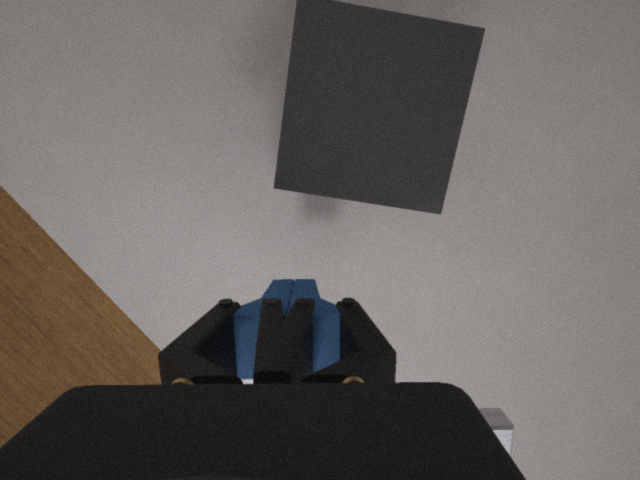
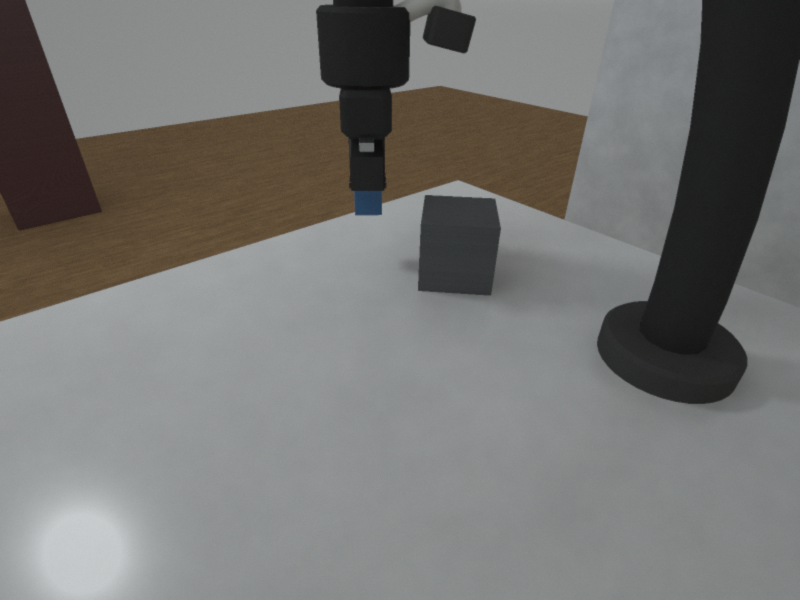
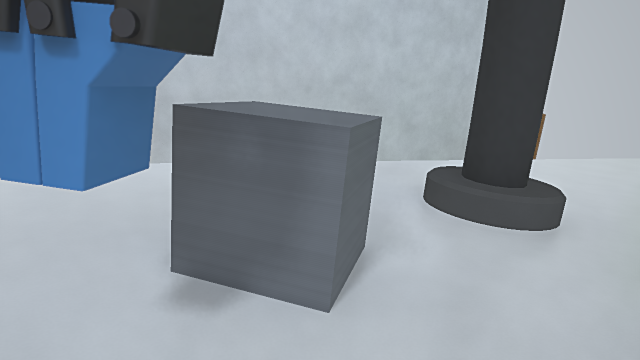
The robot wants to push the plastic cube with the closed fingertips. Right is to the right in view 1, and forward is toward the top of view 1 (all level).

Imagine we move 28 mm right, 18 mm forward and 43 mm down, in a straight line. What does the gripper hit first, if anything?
Nothing

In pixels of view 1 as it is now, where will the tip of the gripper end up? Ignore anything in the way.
(349, 241)
